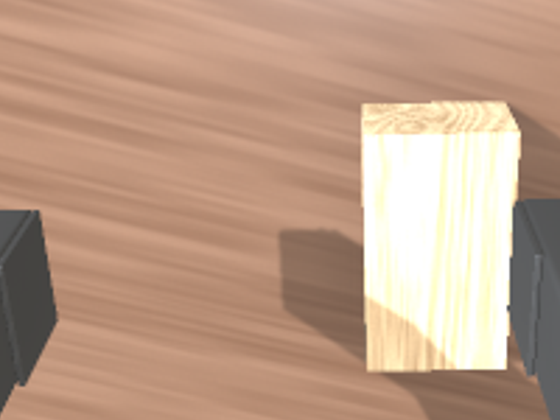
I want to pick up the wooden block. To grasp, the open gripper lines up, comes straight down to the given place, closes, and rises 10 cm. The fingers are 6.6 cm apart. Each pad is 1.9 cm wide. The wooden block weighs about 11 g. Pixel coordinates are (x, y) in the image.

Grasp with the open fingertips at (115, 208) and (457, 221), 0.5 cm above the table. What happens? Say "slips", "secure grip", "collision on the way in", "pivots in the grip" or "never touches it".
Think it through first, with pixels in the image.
Way in: a finger hits the wooden block at (473, 202).
Answer: collision on the way in
